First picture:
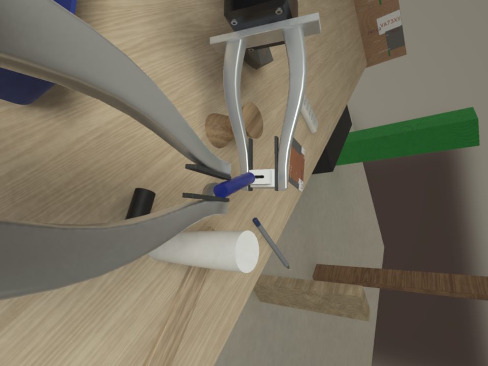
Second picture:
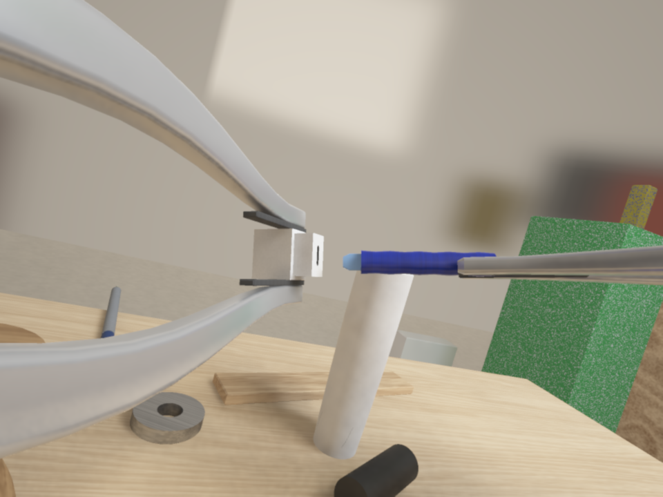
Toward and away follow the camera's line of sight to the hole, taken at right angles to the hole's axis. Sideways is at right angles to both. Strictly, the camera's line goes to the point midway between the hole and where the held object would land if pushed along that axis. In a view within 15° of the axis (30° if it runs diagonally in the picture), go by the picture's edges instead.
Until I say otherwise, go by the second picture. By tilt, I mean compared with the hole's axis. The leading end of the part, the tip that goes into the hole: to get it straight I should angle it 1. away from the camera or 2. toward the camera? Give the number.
1
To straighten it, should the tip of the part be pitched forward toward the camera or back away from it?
The tip should be pitched back away from the camera.
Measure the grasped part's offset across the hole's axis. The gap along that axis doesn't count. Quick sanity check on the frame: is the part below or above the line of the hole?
Below
